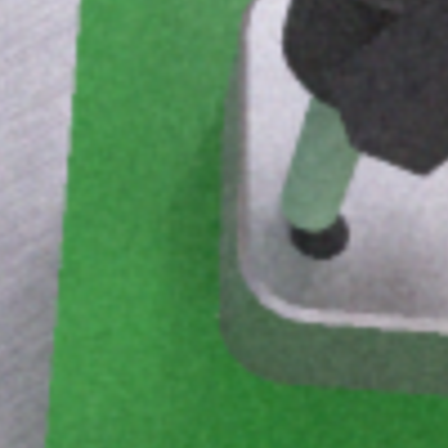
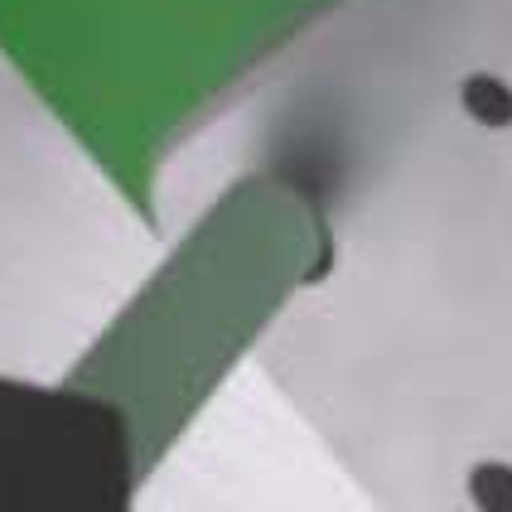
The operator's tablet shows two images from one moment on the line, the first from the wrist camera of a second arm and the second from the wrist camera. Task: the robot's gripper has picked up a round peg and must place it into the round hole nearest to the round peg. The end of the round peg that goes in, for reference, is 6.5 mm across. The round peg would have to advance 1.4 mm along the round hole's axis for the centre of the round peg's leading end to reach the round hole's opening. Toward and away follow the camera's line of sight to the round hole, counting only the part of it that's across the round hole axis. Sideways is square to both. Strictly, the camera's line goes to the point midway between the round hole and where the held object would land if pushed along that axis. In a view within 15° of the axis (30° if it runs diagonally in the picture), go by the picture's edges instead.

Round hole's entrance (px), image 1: [319, 231]
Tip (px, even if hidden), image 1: [308, 207]
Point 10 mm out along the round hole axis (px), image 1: [336, 186]
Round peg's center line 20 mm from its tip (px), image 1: [344, 103]
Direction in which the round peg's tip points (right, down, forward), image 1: [0.02, 0.43, 0.90]
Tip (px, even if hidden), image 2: [277, 216]
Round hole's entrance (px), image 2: [284, 235]
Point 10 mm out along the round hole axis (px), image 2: [201, 334]
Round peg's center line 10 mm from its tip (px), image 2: [196, 315]
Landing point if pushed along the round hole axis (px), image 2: [289, 203]
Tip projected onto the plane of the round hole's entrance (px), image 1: [306, 213]

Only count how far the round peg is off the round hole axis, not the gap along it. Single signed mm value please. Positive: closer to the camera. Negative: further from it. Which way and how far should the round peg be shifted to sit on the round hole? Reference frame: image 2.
-2.4

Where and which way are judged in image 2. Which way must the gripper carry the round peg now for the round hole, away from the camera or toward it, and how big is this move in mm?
Away from the camera, 2.4 mm.

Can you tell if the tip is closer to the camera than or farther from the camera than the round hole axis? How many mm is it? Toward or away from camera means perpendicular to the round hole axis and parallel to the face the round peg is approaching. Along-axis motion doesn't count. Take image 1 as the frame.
1.6 mm farther

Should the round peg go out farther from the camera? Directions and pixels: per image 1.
No
